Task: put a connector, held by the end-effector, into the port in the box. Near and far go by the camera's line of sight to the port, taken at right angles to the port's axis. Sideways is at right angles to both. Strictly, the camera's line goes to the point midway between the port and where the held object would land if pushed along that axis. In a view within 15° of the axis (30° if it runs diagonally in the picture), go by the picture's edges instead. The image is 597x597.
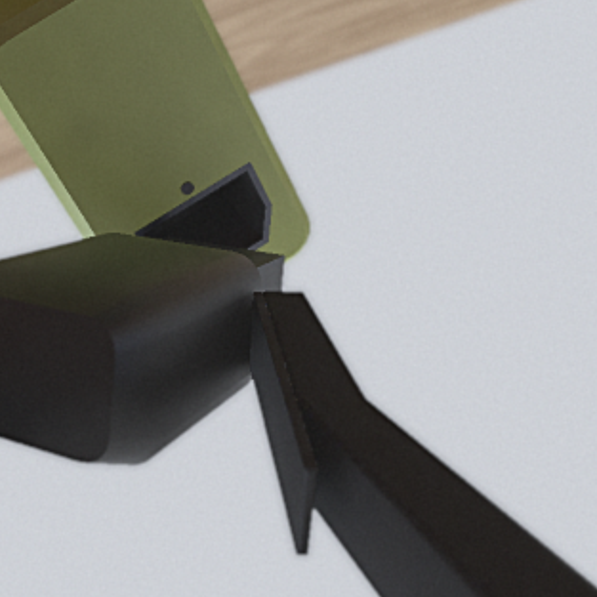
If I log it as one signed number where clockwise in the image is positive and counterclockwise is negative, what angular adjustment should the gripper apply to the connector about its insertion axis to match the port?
-30°
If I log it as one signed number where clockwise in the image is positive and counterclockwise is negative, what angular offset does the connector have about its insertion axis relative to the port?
30°
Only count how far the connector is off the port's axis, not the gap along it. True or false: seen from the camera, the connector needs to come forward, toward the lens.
True
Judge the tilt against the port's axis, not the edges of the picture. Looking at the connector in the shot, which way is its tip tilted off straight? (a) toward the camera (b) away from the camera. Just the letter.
b
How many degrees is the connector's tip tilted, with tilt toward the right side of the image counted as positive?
23°
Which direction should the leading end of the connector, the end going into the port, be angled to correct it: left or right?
left
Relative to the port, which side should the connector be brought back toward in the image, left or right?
Right
